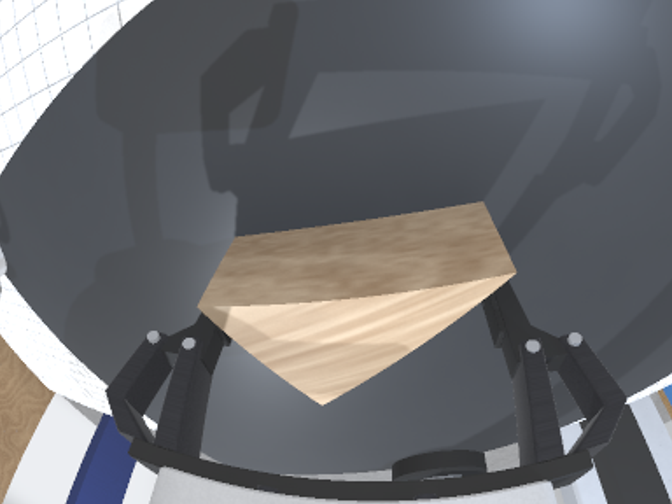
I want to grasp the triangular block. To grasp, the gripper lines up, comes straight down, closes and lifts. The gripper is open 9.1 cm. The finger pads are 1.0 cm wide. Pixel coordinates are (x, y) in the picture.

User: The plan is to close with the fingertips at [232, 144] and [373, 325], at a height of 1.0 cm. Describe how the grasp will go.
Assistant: It's held firmly, and lifts cleanly.
